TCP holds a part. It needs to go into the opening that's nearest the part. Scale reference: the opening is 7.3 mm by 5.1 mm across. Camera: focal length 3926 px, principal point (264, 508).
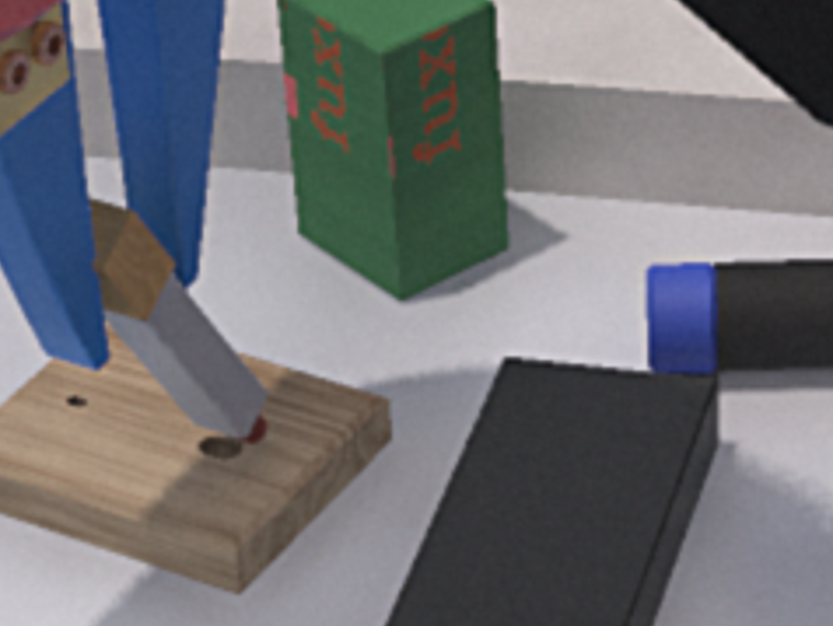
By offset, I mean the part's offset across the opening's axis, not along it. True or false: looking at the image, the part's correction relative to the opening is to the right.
False
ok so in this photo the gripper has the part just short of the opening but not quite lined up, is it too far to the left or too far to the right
too far to the right
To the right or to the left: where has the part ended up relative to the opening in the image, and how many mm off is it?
To the right, 4.6 mm
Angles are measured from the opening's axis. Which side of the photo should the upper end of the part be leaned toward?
The right.
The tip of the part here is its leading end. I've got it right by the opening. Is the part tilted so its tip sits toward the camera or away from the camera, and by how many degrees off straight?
Tip away from the camera, 26°
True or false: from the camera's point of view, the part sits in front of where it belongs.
True
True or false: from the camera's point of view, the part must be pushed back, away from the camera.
True
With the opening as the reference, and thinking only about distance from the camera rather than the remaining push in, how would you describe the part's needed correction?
Further from the camera
